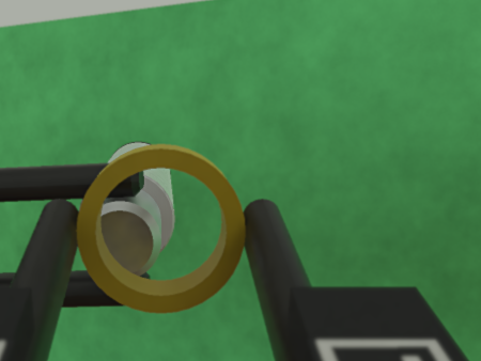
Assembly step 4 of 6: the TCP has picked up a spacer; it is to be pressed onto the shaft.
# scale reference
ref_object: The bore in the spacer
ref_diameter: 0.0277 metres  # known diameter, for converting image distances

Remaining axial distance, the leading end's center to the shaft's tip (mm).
Hard to tell from nearly end-on: probably 0 to 12 mm. A side view would settle it.
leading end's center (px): (161, 222)

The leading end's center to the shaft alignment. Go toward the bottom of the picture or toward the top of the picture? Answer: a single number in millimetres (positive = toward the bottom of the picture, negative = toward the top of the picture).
6
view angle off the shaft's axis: 13.8°
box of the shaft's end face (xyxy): [87, 210, 153, 274]
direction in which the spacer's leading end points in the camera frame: [-0.01, -0.19, 0.98]
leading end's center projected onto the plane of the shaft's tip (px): (161, 217)
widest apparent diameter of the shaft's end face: 67 px
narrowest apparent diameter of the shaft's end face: 64 px
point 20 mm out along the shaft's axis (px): (114, 265)
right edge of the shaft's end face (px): (153, 243)
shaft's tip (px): (120, 243)
